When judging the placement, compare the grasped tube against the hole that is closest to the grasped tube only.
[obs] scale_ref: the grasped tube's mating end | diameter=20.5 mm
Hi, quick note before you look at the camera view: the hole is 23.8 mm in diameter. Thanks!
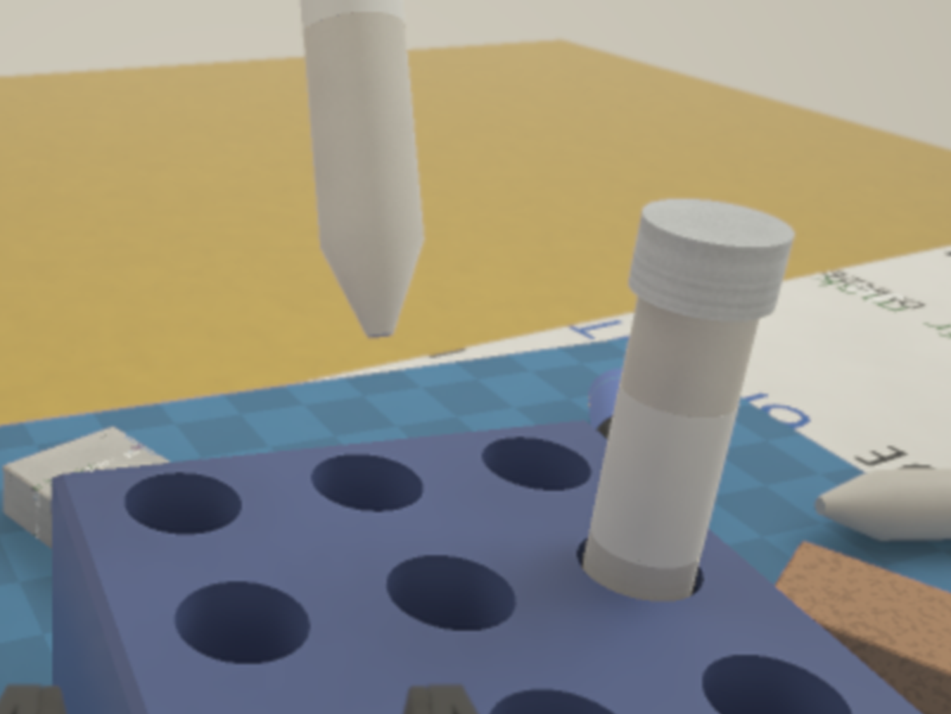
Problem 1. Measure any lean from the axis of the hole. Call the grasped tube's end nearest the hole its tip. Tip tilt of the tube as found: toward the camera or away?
As found, the tip is tilted 31° toward the camera.
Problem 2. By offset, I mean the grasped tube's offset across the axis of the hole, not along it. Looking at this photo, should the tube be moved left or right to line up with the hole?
It should be moved right.
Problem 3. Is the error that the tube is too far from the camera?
No
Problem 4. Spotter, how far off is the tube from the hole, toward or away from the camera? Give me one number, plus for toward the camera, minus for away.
+3.8 mm
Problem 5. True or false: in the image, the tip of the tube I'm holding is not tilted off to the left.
True
